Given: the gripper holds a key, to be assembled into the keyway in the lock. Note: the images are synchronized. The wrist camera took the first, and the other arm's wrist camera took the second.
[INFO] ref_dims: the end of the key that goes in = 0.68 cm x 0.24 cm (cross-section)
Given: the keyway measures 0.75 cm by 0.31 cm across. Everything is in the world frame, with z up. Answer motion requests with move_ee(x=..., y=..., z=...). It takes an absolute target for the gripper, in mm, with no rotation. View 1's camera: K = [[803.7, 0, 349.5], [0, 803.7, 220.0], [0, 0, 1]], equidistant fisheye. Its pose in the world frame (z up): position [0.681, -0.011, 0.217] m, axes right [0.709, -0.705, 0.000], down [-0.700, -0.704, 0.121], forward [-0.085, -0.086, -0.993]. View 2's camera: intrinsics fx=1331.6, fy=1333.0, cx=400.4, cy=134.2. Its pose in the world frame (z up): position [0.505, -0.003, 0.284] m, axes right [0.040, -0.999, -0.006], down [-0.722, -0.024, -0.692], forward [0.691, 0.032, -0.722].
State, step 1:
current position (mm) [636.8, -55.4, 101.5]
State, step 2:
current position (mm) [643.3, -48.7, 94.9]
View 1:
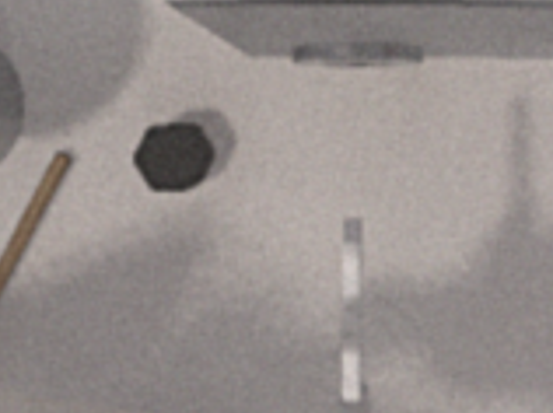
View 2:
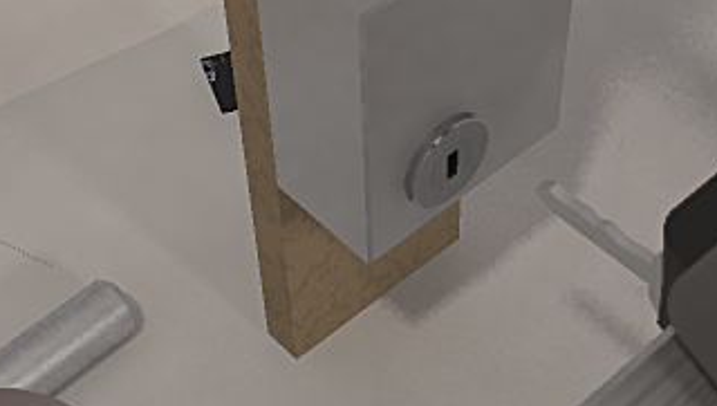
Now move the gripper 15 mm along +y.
move_ee(x=643.3, y=-33.7, z=94.9)
